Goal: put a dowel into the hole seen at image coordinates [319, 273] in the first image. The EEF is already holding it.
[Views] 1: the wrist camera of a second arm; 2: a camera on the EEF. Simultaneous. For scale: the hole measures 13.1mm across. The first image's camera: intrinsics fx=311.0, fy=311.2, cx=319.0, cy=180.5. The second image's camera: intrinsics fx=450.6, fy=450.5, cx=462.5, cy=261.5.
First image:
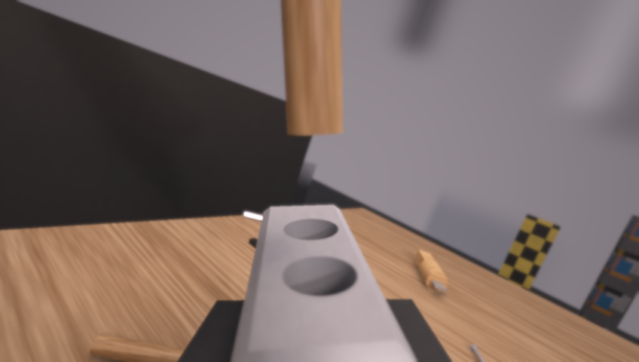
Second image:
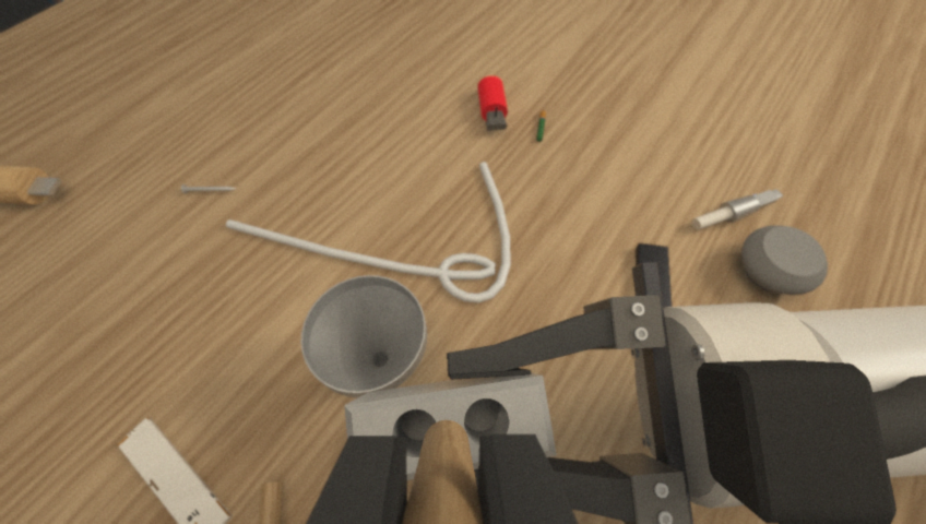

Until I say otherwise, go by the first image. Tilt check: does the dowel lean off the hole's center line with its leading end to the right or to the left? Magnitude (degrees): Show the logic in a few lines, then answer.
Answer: Leading end at (315, 132)
20 mm back along its center line: (311, 20)
If it were straight, that would be at (315, 19)
The difference has a component of 3.5 px to the left
At about 5.59 px/mm, that's 3.5 / 5.59 = 0.6 mm
Its tail end leans asin(0.6 / 20) = 2° that way, so its leading end points to the right
So: right, 2°

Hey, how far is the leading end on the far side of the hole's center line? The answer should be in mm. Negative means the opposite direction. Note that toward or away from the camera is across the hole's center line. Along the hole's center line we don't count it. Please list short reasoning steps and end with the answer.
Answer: Leading end at (315, 132), hole at (319, 273)
Gap along the axis ≈ 23.4 mm
Pushed straight in, it lands at (315, 244)
Its miss has a component of 29.4 px further from the camera
Scale that way ≈ 2.47 px/mm
Offset = 29.4 / 2.47 = 11.9 mm
So: 11.9

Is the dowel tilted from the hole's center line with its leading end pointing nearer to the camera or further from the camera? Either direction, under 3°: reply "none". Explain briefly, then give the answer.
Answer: Leading end at (315, 132)
20 mm back along its center line: (311, 20)
If it were straight, that would be at (315, 19)
The difference has a component of 0.5 px further from the camera
At about 1.47 px/mm, that's 0.5 / 1.47 = 0.3 mm
Its tail end leans asin(0.3 / 20) = 1° that way, so its leading end points nearer to the camera
So: none
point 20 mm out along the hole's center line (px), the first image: (320, 160)
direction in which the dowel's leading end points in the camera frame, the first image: [0.03, 0.97, 0.22]
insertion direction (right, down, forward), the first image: [0.00, 0.97, 0.24]
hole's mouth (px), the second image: (486, 421)
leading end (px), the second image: (446, 443)
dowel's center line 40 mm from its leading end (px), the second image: (443, 507)
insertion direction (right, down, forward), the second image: [-0.04, 0.19, 0.98]
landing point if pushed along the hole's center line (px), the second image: (445, 427)
